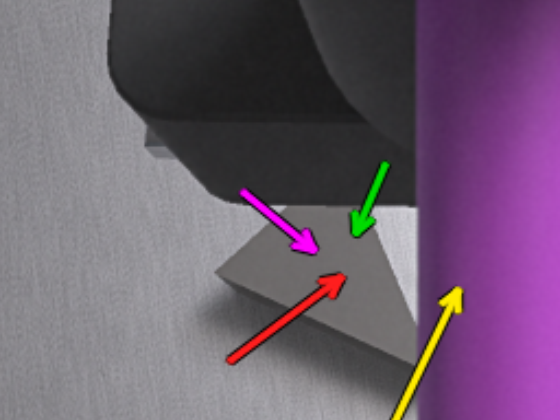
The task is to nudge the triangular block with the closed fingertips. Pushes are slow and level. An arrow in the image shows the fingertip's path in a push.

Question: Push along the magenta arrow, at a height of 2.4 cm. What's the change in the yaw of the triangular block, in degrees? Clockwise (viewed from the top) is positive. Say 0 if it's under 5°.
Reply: 0

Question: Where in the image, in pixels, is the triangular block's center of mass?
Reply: (338, 276)

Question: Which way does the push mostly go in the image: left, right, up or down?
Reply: right

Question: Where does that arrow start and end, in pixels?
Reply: From (243, 192) to (313, 249)
